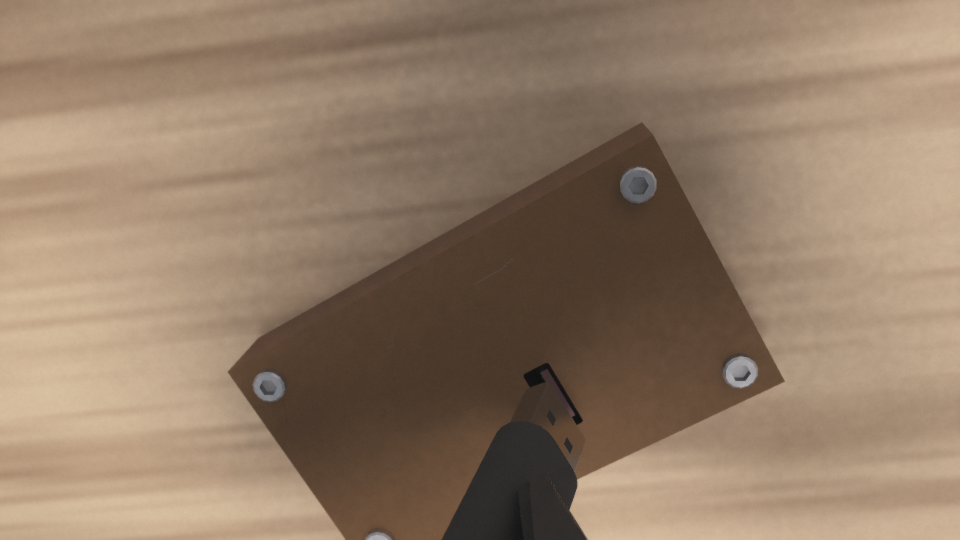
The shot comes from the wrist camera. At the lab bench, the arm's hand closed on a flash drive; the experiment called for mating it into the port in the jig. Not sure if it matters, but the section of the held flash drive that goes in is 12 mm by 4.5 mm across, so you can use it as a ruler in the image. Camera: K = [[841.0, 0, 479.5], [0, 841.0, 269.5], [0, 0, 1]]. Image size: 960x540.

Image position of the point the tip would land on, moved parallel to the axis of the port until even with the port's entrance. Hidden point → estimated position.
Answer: [556, 394]
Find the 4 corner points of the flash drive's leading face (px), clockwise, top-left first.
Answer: [525, 388], [549, 379], [586, 440], [562, 447]
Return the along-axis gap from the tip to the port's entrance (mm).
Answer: 7.5 mm
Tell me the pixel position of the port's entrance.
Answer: [553, 398]
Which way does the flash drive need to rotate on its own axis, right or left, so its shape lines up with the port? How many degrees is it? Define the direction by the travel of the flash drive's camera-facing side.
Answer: 0°
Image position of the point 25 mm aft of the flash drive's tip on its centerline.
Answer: [511, 521]
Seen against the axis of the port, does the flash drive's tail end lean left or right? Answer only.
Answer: left
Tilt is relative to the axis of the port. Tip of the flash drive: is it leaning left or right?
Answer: Right.
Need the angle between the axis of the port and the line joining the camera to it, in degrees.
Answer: 25°
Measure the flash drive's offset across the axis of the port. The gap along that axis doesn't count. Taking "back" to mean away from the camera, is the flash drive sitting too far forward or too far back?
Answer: too far forward
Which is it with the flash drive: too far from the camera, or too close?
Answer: Too close to the camera, 0.8 mm.
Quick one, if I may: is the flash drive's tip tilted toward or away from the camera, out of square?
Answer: Toward
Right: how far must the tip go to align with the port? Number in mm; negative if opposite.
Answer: -0.5
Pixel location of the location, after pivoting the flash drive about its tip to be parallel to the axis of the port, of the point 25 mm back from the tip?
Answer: [558, 500]
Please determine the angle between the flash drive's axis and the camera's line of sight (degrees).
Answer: 38°
